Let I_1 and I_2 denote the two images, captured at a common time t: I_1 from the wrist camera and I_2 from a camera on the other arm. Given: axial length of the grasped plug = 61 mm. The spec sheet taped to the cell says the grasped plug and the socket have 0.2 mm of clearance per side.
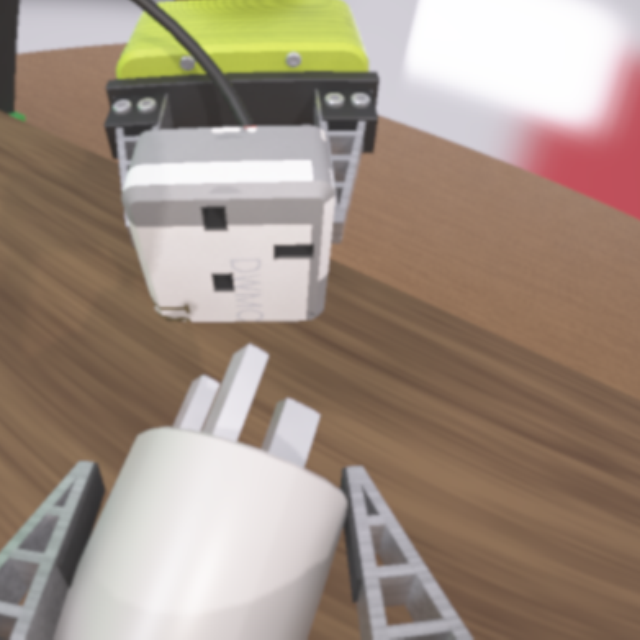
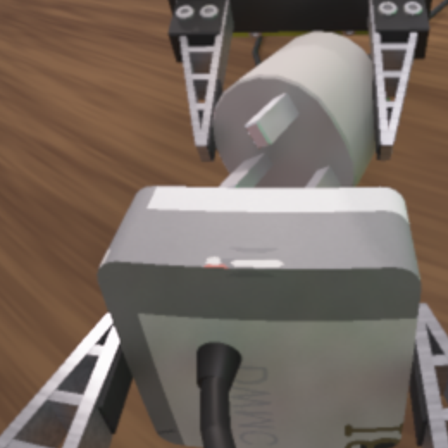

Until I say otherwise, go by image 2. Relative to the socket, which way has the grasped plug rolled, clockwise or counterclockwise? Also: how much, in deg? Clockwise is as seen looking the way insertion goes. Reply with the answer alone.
clockwise, 30°
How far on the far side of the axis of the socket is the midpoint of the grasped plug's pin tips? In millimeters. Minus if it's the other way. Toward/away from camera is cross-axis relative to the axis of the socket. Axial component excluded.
4.1
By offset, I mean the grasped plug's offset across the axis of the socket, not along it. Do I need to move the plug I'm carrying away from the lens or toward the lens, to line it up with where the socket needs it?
I need to move it toward the lens.
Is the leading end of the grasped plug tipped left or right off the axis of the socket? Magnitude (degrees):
left, 18°
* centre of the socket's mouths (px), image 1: [260, 252]
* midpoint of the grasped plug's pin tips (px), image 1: [268, 390]
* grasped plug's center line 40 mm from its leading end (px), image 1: [195, 583]
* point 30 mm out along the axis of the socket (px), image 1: [259, 369]
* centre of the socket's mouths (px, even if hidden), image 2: [237, 266]
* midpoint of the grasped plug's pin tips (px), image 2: [250, 187]
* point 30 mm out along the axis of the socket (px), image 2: [255, 180]
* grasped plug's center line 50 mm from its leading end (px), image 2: [319, 108]
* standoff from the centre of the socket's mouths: 32.6 mm
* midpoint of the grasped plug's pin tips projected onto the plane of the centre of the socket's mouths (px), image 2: [230, 281]
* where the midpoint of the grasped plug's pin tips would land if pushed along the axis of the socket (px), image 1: [268, 263]
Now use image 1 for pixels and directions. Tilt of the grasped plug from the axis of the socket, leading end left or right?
right
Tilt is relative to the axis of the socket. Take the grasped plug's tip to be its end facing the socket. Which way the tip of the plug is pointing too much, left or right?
It points too much to the right.
